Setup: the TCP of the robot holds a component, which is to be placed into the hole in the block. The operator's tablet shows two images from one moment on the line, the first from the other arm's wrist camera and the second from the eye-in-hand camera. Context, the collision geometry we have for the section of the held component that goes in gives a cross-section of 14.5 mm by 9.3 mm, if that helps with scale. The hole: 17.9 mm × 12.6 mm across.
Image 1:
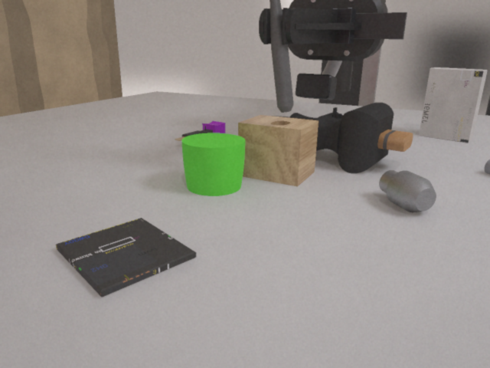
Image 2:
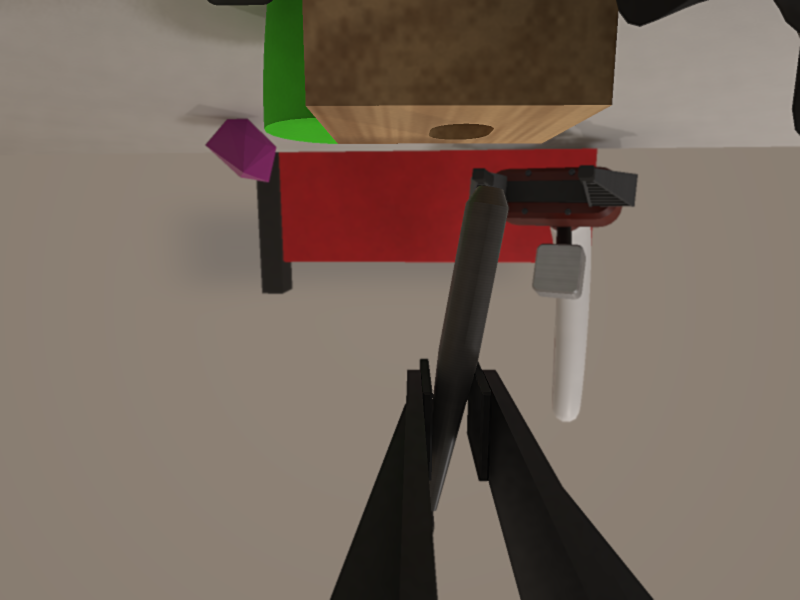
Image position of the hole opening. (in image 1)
[280, 123]
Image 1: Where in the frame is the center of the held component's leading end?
[286, 111]
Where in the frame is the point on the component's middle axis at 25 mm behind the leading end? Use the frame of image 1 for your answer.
[282, 73]
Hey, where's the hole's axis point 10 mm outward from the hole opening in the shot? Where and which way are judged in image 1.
[281, 109]
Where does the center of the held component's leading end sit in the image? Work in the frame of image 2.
[489, 188]
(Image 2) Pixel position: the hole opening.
[460, 132]
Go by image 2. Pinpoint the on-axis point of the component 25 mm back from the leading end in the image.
[469, 293]
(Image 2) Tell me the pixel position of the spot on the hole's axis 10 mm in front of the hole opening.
[459, 182]
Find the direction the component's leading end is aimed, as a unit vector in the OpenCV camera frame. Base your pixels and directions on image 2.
[0.17, -0.97, -0.15]
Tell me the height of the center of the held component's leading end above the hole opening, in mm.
10.5 mm
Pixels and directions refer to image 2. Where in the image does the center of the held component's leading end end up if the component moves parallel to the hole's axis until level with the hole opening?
[491, 141]
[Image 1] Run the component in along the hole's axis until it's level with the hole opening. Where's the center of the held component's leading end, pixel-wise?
[285, 127]
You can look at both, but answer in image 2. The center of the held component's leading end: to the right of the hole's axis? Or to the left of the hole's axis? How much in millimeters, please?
right, 6.7 mm
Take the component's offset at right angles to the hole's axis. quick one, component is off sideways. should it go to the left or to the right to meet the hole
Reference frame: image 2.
to the left
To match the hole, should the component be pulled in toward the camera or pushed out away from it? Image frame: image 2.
Pulled in
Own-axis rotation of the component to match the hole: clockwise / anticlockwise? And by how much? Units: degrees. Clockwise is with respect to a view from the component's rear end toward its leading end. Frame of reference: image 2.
clockwise, 1°
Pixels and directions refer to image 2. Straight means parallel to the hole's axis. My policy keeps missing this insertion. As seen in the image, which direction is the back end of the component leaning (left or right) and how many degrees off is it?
Left, 9 degrees
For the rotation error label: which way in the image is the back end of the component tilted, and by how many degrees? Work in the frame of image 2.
Left, 9°
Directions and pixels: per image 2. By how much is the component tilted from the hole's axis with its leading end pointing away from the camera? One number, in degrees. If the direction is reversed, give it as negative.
2
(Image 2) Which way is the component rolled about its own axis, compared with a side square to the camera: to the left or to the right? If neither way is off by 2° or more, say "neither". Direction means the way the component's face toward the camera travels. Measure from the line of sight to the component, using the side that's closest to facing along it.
right
